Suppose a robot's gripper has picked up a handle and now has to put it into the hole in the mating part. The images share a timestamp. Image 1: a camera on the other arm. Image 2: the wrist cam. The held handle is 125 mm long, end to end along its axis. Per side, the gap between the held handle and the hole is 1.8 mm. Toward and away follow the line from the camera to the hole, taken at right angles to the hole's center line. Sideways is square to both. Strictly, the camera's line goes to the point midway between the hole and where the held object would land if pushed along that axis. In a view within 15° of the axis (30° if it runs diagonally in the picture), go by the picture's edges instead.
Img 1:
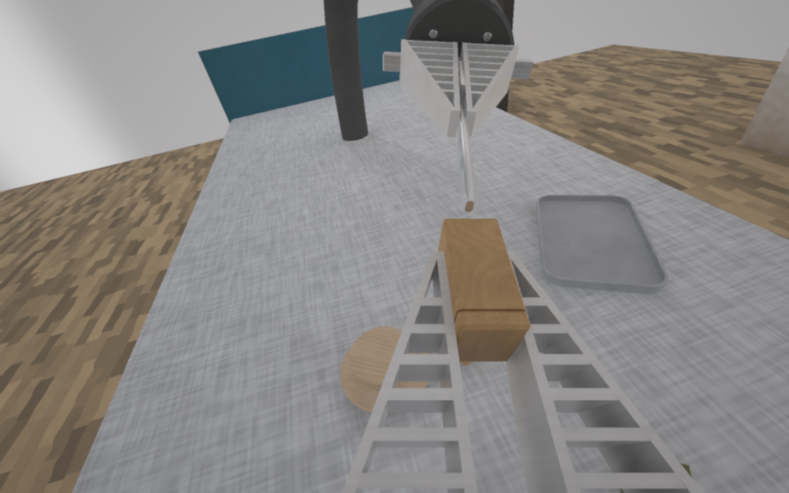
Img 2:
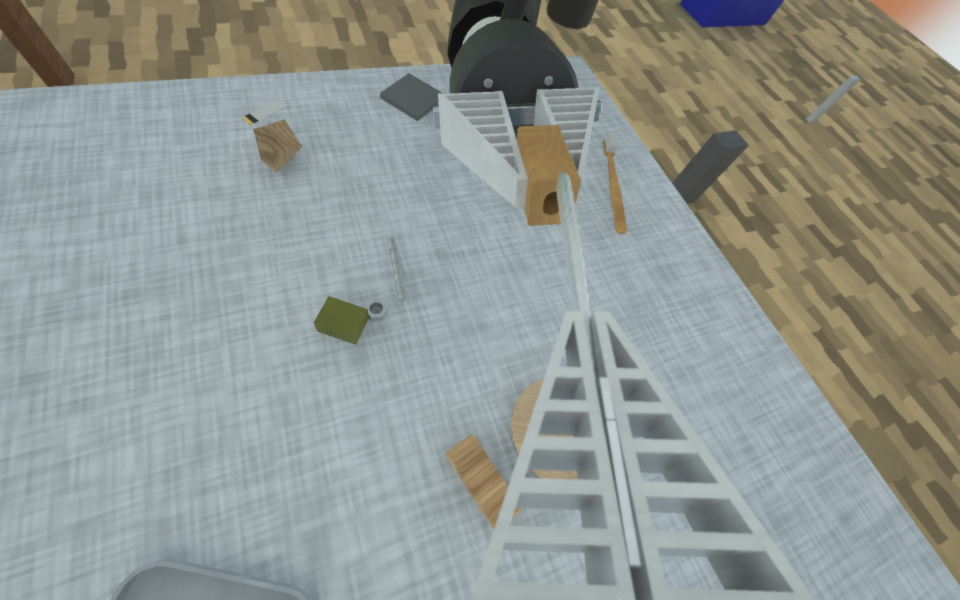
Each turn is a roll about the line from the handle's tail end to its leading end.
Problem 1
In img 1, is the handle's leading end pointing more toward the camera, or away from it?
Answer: Toward
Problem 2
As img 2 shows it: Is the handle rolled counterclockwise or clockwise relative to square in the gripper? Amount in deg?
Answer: 0°
